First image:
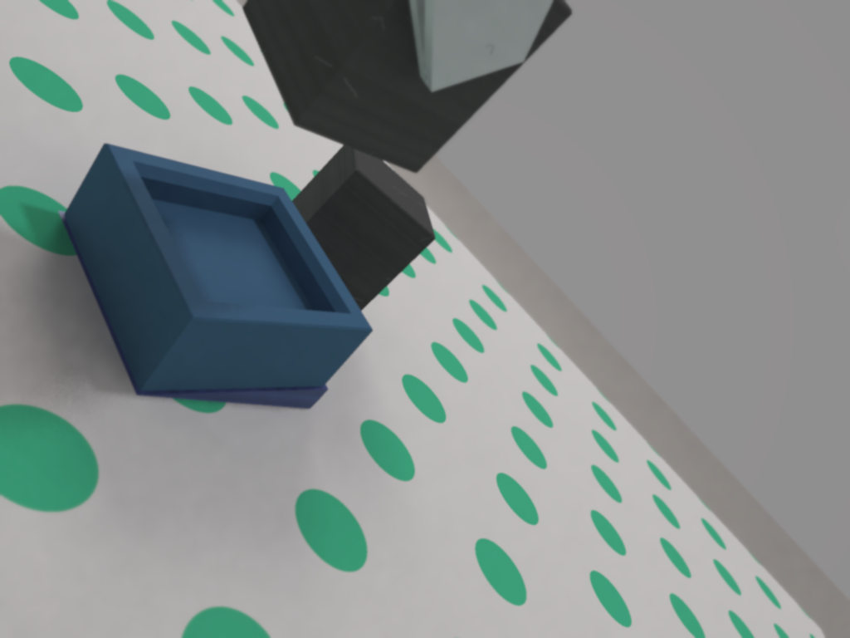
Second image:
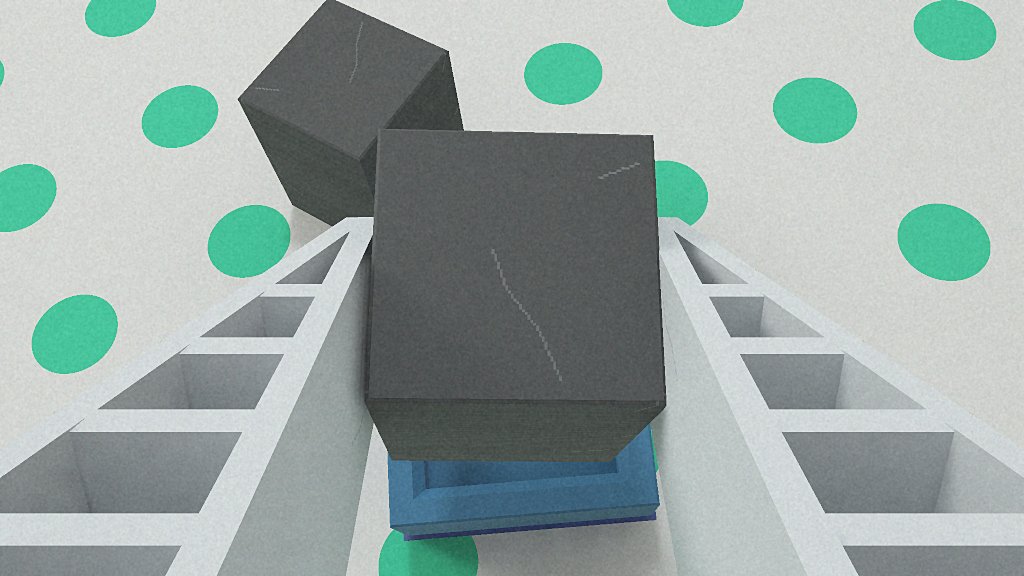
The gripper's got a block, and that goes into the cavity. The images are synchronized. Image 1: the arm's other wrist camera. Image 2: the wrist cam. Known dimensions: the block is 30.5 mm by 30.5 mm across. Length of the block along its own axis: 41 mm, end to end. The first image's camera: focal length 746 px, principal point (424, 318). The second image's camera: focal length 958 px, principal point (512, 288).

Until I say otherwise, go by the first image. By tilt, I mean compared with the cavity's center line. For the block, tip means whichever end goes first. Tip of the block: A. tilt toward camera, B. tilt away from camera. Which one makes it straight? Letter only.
A

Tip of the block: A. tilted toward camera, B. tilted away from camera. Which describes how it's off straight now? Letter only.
B

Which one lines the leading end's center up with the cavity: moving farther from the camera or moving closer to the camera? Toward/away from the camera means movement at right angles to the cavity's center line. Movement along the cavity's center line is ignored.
farther

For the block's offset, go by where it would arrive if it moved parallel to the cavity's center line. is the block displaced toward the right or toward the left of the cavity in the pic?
toward the left

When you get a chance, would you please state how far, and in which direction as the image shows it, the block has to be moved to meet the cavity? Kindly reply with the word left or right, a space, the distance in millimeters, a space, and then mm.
right 3.1 mm

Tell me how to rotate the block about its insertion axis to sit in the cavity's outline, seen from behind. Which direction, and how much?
Counterclockwise, 4 degrees

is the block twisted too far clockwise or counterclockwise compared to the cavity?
clockwise

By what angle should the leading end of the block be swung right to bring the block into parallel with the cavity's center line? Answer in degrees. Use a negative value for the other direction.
4

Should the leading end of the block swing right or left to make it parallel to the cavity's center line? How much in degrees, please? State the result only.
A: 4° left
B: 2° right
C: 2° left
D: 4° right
D

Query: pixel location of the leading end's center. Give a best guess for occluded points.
(331, 94)

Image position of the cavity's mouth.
(246, 240)

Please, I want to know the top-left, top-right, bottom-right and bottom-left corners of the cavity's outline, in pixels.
(144, 169), (275, 199), (341, 306), (209, 294)

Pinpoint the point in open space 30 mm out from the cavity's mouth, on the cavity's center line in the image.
(324, 132)

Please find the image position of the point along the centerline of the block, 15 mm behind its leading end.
(381, 33)

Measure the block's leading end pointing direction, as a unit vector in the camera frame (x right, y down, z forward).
[-0.66, 0.58, 0.48]

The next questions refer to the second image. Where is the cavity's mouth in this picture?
(513, 383)

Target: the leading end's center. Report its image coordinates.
(501, 356)

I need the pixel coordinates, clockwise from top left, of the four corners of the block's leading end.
(402, 258), (600, 261), (606, 459), (395, 458)

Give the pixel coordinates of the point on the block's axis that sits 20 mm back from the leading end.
(508, 316)

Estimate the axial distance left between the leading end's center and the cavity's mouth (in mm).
37.7

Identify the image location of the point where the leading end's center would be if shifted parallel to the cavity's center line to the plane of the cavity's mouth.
(516, 407)

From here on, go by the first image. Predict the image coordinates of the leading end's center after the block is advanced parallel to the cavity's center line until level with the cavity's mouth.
(229, 238)

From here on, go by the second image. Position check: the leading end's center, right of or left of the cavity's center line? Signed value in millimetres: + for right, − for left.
0.5

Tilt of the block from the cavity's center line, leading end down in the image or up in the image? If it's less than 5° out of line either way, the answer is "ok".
ok
